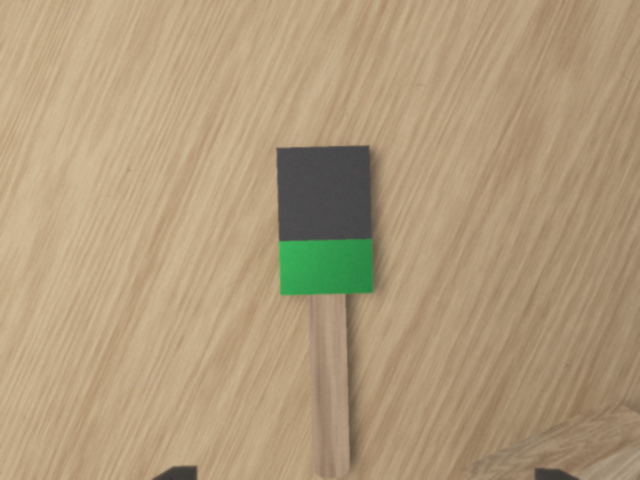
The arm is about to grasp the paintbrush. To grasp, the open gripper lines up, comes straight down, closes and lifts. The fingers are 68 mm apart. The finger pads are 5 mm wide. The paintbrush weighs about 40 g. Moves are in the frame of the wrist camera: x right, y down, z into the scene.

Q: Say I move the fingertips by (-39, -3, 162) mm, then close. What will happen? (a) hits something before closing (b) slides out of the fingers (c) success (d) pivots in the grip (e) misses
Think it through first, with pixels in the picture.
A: Open fingertips: (191, 330) and (327, 331)
Their height above the table: 3 mm
Way in: a finger hits the paintbrush at (328, 329).
Answer: a

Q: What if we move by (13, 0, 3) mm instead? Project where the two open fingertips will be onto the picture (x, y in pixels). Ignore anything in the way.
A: (262, 472) and (590, 474)

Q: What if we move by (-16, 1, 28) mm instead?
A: (159, 431) and (427, 434)
